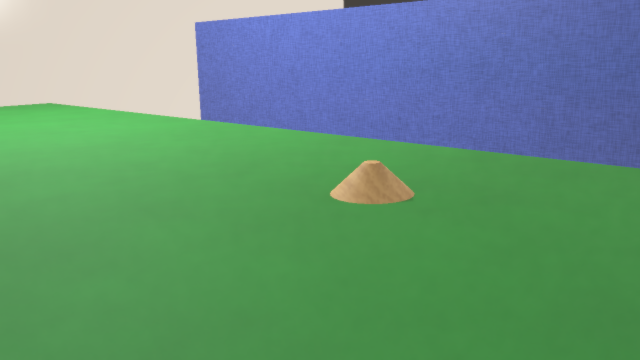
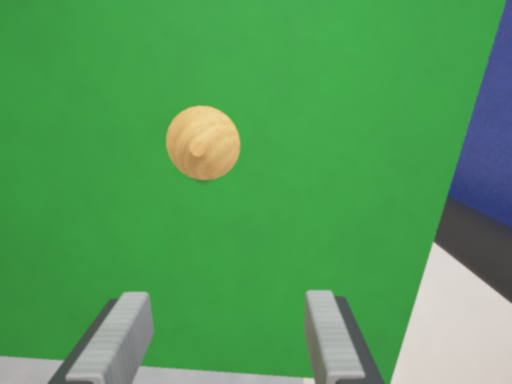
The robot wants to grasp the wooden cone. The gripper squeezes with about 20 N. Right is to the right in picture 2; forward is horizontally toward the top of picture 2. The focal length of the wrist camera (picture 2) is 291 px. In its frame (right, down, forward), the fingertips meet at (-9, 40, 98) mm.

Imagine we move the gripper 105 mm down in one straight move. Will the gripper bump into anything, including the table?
No
